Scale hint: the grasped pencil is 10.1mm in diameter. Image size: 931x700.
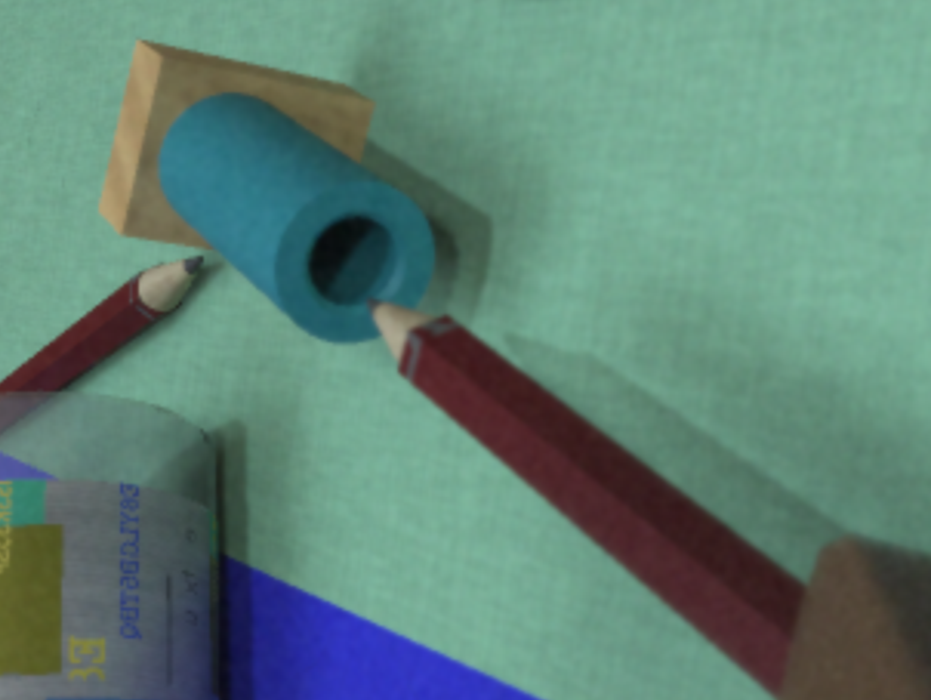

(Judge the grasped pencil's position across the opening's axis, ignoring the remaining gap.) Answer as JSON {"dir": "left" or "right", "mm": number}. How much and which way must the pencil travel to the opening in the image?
{"dir": "right", "mm": 3.2}

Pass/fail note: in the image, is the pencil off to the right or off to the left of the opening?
Off to the left

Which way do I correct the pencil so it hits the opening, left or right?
right
